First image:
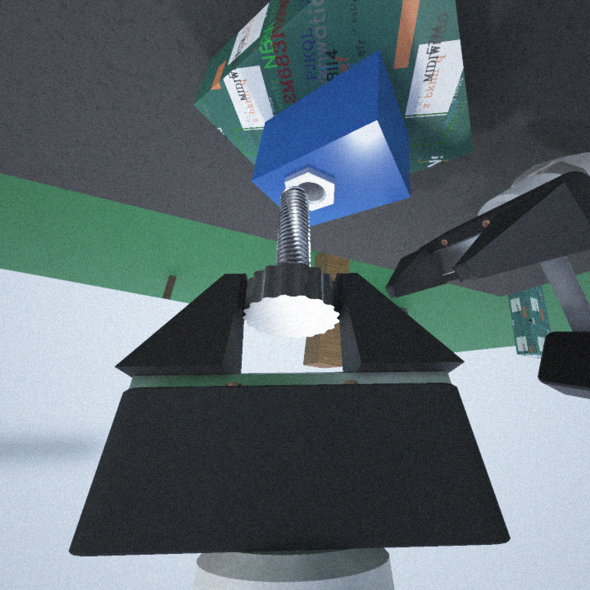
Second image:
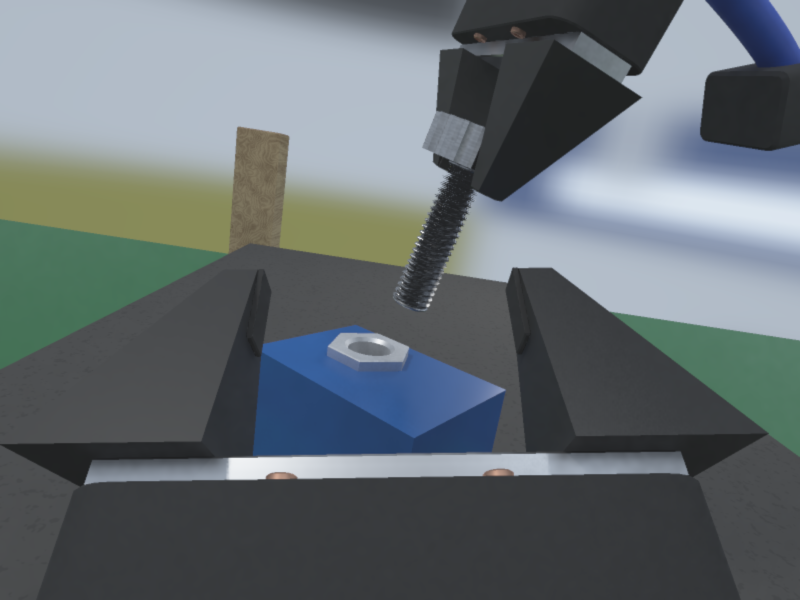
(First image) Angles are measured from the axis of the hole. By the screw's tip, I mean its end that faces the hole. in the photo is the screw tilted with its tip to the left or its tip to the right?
left

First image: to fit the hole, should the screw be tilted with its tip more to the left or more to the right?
right

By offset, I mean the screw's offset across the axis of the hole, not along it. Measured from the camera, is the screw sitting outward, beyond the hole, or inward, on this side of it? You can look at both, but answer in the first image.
Inward

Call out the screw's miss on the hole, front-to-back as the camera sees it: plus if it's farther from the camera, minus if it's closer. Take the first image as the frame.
-15.4 mm

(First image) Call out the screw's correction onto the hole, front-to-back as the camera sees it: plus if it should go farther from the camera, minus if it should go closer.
+15.4 mm

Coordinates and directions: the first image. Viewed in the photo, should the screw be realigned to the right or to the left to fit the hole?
Right

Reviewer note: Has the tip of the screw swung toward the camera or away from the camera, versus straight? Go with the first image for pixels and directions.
The tip has swung 12° away from the camera.
